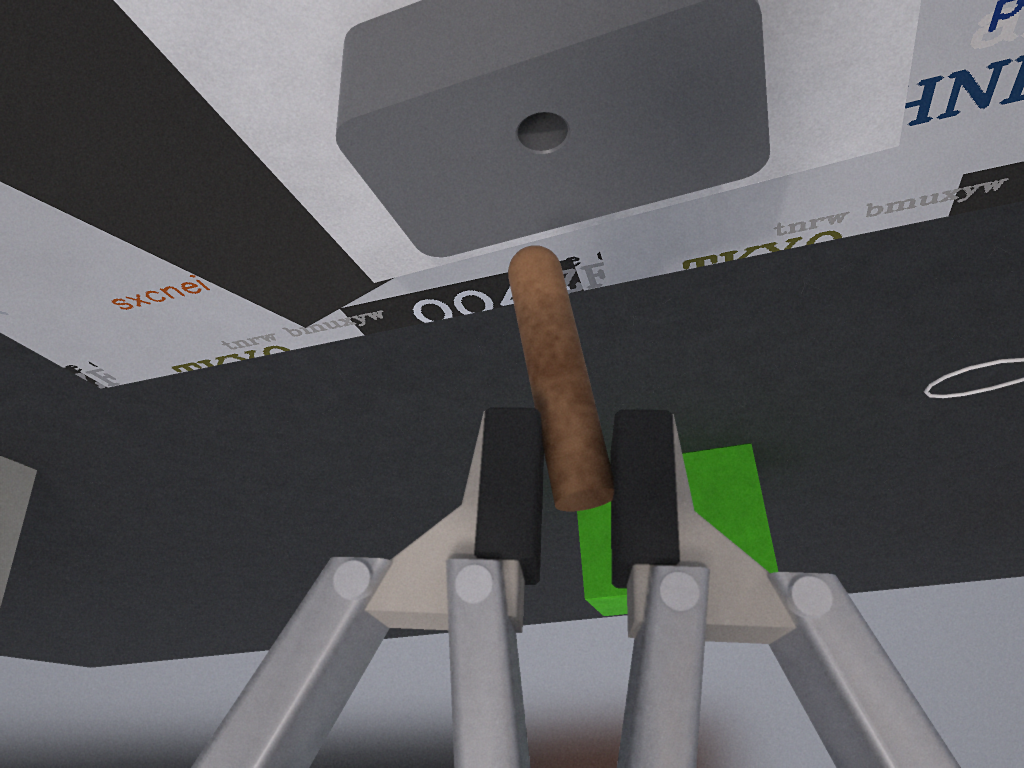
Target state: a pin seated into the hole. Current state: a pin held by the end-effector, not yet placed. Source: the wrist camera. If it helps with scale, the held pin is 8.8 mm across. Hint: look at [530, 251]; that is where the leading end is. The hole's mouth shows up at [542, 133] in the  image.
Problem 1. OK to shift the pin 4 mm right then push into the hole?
No. Tilt the pin's rear end 7.0° left, pivoting on its leading end. Then make that move, and slide it straight in.
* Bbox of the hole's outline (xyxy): [517, 113, 567, 152]
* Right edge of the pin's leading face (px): [542, 249]
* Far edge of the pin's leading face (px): [531, 259]
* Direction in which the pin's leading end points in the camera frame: [-0.17, -0.87, 0.46]
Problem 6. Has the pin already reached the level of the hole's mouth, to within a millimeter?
No
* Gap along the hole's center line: 26 mm
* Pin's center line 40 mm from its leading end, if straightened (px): [546, 479]
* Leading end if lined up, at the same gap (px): [552, 248]
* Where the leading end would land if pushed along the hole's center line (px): [522, 136]
